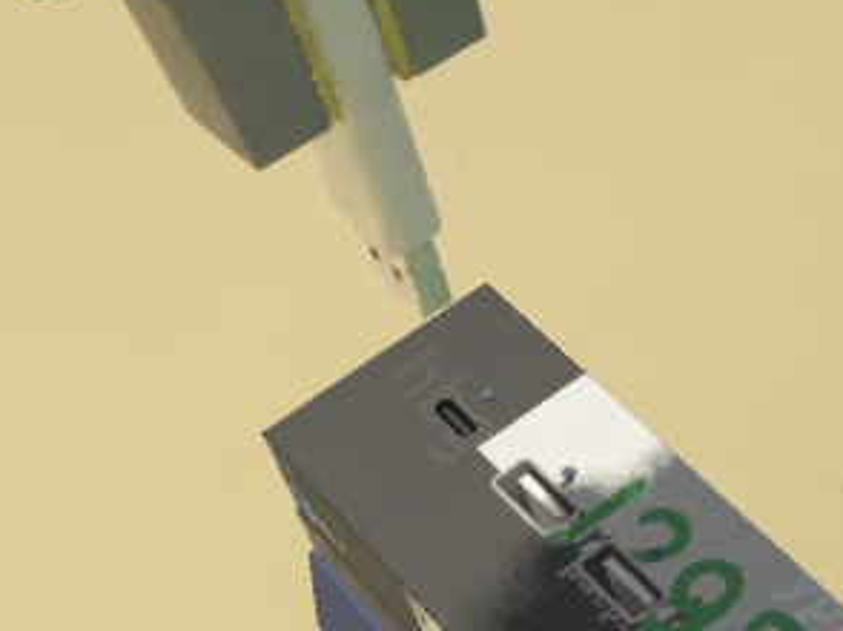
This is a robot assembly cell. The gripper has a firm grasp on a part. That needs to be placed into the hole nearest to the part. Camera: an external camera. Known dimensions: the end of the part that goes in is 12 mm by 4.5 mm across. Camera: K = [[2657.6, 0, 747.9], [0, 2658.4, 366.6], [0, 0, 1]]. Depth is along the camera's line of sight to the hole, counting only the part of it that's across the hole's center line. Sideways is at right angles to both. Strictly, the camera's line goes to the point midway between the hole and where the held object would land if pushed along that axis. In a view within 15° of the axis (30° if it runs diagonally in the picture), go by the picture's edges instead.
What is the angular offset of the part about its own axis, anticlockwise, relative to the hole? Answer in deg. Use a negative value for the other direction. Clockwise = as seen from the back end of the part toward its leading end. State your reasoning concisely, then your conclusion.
Across its leading end, its midline runs from [398, 297] to [428, 278]
Matched to the hole, that would run from [397, 297] to [428, 278]
So it's rolled about 1° anticlockwise
=> 1
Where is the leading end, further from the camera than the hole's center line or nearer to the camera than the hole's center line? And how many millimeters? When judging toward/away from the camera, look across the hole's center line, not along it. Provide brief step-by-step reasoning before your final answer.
Leading end at [413, 287], hole at [535, 496]
Gap along the axis ≈ 39.0 mm
Pushed straight in, it lands at [499, 492]
Its miss has a component of 17.5 px further from the camera
Scale that way ≈ 5.53 px/mm
Offset = 17.5 / 5.53 = 3.2 mm
=> 3.2 mm further
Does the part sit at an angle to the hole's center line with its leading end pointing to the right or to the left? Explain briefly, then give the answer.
Leading end at [413, 287]
30 mm back along its center line: [346, 98]
If it were straight, that would be at [336, 104]
The difference has a component of 11.8 px to the right
At about 8.88 px/mm, that's 11.8 / 8.88 = 1.3 mm
Its back end leans asin(1.3 / 30) = 2° that way, so its leading end points to the left
=> Left
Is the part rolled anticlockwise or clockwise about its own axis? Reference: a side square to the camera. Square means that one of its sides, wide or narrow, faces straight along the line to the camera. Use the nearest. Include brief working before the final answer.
Across its leading end, its midline runs from [398, 297] to [428, 278]
Square to the camera, that would run from [395, 294] to [431, 281]
So it's rolled about 20° anticlockwise
=> Anticlockwise
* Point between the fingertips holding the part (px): [336, 73]
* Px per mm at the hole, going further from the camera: 5.6
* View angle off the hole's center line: 43 deg
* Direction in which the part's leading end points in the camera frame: [0.16, 0.69, 0.70]
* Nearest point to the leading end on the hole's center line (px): [452, 291]
